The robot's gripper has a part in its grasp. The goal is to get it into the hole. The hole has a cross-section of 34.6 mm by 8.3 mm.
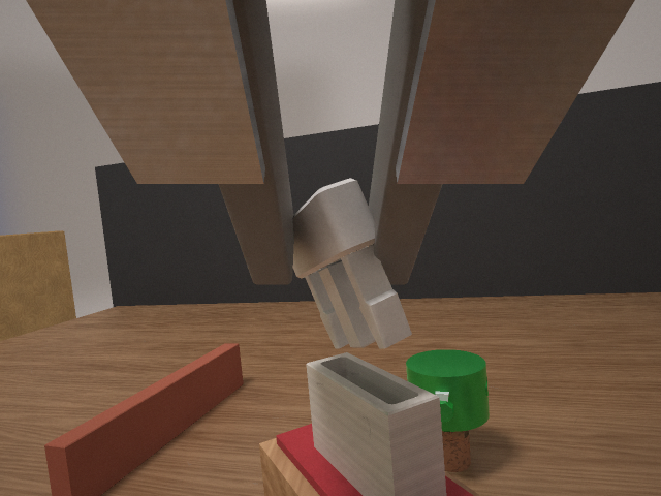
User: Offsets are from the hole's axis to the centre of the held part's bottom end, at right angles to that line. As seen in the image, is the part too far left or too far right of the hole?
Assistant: Too far right
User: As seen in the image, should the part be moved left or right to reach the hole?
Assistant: Left
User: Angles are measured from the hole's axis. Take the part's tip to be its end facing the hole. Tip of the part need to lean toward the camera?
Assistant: No
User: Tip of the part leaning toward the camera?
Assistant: Yes
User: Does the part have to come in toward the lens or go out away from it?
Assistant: out
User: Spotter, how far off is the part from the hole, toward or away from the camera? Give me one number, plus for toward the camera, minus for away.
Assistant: +1.0 mm
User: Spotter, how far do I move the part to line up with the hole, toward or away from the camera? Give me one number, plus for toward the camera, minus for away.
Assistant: -1.0 mm
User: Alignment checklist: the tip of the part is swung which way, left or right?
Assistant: right
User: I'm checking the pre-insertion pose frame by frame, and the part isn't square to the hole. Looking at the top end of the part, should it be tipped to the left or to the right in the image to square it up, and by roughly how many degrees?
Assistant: To the right, about 18°
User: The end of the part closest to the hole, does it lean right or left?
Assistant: It leans right.
